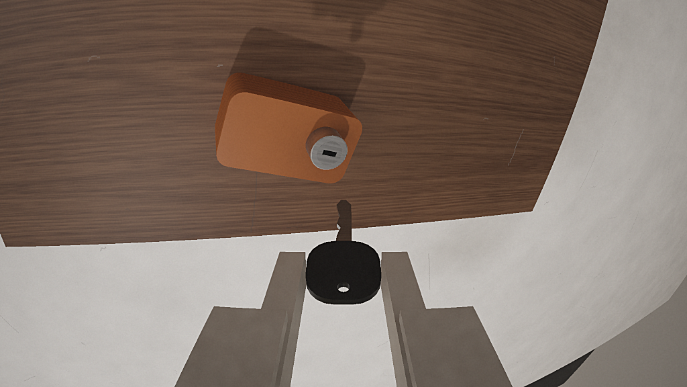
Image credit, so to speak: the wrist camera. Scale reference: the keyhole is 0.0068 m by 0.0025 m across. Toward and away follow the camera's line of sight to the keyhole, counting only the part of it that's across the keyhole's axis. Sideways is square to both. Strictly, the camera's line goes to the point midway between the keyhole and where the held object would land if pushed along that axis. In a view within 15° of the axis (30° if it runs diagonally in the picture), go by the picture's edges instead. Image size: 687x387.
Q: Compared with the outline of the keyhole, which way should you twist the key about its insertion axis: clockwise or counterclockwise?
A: Twist it clockwise.
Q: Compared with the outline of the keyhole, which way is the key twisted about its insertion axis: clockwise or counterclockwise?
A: It's twisted counterclockwise.
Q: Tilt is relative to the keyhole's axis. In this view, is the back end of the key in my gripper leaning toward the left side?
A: Yes
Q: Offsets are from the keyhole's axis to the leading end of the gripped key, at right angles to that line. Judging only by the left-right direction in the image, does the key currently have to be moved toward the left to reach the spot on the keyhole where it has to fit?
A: No
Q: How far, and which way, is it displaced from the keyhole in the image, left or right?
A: 5.2 mm left
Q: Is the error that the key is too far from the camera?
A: Yes
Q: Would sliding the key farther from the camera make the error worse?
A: Yes
